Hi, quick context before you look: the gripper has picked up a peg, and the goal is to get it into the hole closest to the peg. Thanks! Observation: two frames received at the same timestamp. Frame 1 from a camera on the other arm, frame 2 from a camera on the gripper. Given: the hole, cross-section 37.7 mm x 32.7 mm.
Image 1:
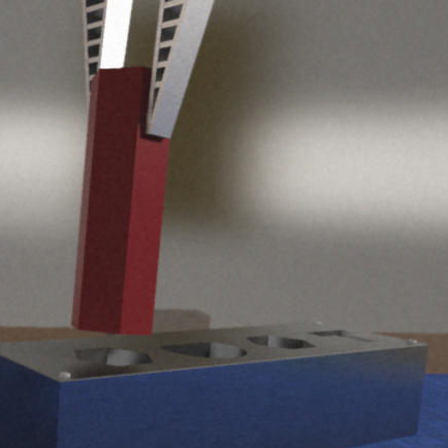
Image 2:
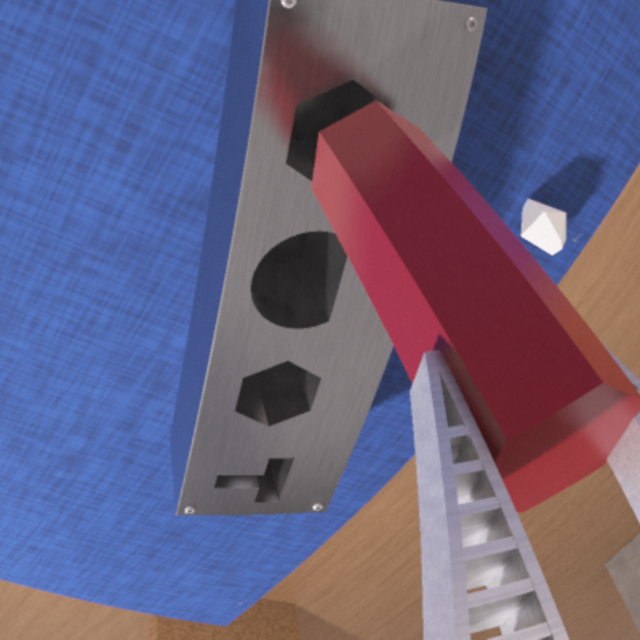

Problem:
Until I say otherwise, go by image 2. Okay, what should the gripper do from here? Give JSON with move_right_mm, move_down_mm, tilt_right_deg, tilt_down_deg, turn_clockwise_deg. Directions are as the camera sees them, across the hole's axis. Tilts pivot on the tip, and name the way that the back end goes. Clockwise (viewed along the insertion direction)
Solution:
{"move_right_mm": -4.7, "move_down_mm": -1.8, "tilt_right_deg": -3, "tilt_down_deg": -4, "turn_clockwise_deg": 5}
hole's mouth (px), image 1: [112, 356]
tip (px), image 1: [110, 330]
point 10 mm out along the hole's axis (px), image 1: [114, 333]
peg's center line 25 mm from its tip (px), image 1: [115, 273]
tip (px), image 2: [366, 158]
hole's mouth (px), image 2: [341, 138]
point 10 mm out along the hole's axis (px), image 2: [351, 151]
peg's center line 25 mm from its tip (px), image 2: [399, 204]
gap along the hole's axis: 10.7 mm
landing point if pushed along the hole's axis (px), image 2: [355, 144]
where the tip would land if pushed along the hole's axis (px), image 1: [108, 353]
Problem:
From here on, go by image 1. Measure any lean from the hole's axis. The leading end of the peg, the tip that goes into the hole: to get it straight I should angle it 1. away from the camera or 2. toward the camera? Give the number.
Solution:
1
